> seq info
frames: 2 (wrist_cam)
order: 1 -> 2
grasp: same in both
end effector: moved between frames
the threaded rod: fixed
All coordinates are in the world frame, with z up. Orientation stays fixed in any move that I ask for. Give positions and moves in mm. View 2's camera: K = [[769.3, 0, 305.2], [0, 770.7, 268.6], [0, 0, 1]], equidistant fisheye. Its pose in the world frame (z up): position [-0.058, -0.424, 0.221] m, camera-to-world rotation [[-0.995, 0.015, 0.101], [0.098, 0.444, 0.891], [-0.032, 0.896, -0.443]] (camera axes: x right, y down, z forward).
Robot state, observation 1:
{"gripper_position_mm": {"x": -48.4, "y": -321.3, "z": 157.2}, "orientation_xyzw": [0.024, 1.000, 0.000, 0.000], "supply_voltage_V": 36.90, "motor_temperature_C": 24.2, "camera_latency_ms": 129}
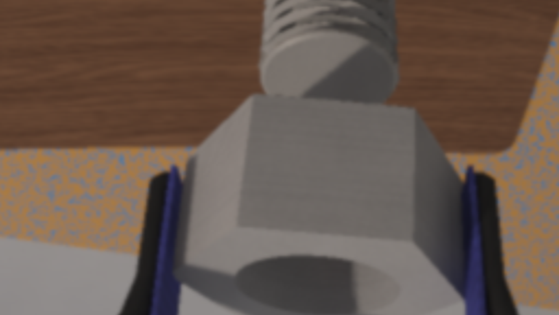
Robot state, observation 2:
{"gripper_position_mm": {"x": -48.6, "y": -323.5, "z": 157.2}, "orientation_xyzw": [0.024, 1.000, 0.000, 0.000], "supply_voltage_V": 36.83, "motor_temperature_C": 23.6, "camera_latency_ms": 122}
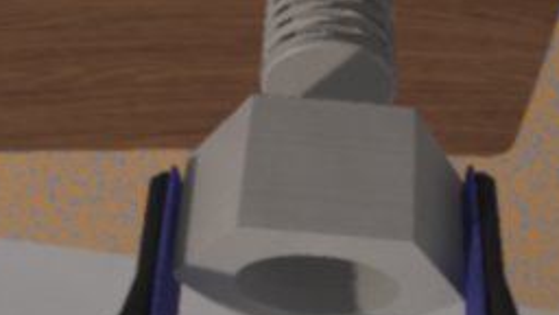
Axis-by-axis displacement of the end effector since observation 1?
{"x": -0.2, "y": -2.2, "z": 0.0}
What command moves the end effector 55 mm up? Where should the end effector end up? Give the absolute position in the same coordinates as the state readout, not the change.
{"x": -48.6, "y": -323.5, "z": 212.2}
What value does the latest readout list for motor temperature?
23.6 C
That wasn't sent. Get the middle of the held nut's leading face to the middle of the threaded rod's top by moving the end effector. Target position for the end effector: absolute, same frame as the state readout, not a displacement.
{"x": -48.8, "y": -323.4, "z": 141.2}
